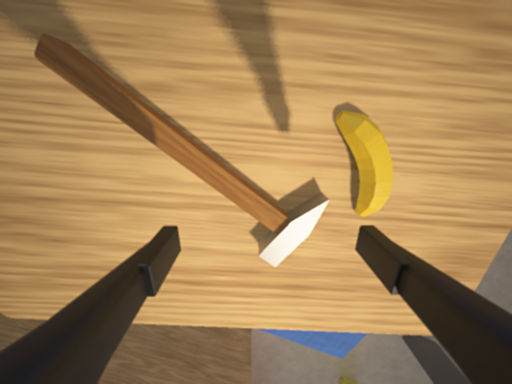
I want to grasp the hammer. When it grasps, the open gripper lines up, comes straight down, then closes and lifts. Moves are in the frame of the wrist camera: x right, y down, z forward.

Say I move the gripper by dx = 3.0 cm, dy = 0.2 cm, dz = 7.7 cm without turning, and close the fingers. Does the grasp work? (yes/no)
yes

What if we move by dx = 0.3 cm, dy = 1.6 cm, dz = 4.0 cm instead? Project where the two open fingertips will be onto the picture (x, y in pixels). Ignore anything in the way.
(203, 246) and (335, 245)

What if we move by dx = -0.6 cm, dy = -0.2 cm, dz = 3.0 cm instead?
(188, 226) and (328, 225)
